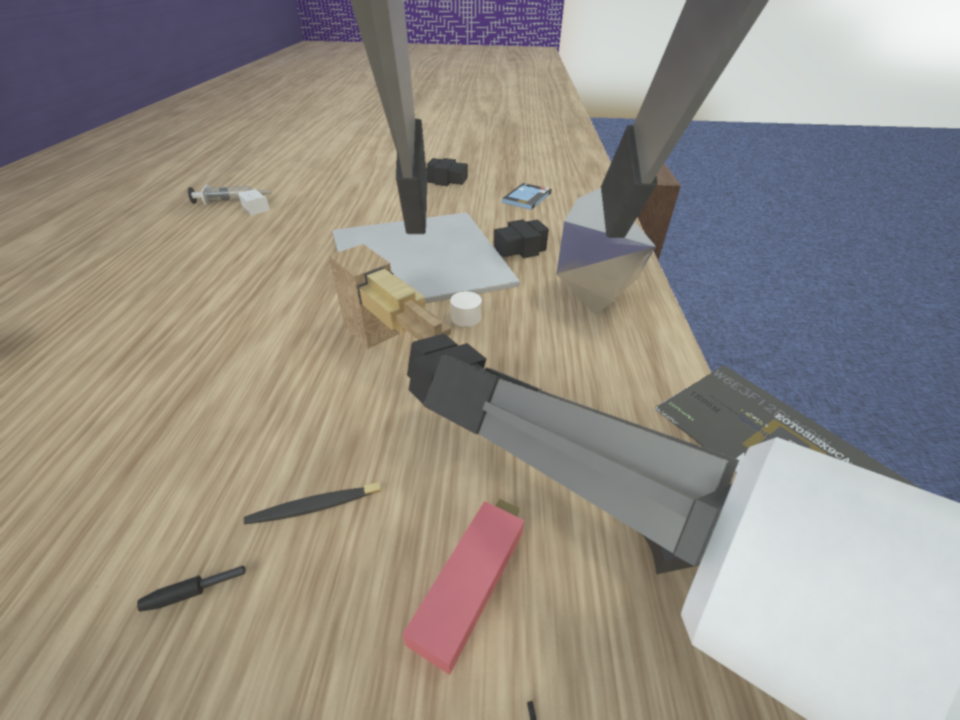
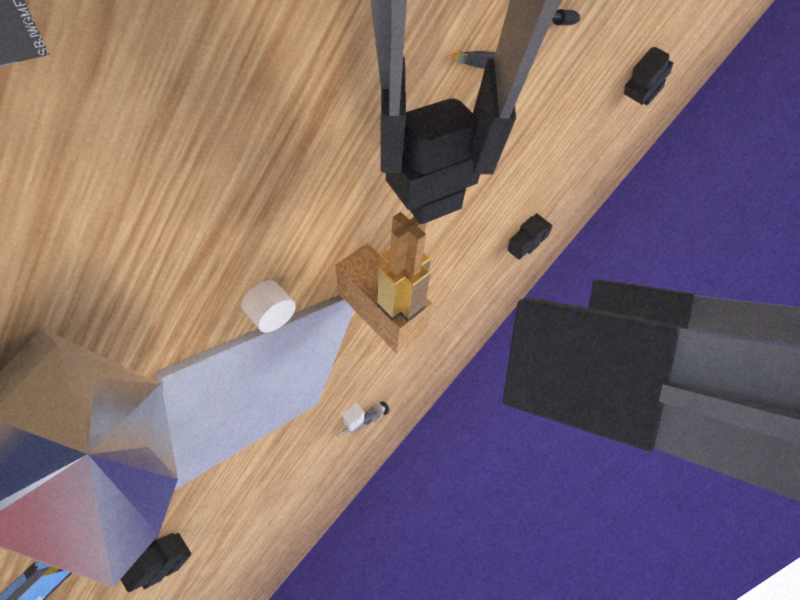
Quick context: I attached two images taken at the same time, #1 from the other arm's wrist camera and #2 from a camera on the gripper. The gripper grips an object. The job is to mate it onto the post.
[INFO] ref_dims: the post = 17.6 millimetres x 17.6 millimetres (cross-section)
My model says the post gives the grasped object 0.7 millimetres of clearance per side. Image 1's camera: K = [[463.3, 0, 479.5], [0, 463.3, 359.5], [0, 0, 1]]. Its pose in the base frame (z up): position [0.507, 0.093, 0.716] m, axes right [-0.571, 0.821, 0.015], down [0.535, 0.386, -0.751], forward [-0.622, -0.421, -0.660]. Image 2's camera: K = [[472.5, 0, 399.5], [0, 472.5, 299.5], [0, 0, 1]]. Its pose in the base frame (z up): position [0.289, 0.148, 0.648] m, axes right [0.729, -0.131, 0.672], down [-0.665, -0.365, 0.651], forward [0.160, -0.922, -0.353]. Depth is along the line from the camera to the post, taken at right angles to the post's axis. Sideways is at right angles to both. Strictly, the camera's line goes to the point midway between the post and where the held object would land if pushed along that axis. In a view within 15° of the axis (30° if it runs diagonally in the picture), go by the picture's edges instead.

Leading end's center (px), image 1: x=425, y=354
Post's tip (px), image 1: x=438, y=337
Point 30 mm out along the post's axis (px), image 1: x=472, y=364
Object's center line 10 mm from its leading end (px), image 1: x=436, y=364
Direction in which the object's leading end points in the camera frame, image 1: [-0.65, -0.53, 0.55]
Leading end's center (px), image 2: x=429, y=200
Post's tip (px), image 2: x=409, y=225
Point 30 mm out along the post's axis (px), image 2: x=414, y=177
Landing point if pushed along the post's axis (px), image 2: x=427, y=209
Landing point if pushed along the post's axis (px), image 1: x=419, y=348
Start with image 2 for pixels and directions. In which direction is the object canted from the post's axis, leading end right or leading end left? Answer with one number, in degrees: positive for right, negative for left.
1
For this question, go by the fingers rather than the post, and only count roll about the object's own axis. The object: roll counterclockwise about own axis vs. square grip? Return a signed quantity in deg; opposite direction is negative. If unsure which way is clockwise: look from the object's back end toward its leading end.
28
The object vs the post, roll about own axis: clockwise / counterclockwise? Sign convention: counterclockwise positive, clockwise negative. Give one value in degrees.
-13
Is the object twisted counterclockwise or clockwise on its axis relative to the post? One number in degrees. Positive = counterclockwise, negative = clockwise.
-13
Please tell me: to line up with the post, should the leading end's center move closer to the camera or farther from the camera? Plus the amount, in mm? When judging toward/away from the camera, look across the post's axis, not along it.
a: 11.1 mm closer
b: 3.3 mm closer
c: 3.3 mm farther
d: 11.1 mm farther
a
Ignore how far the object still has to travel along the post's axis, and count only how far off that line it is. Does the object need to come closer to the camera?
Yes.
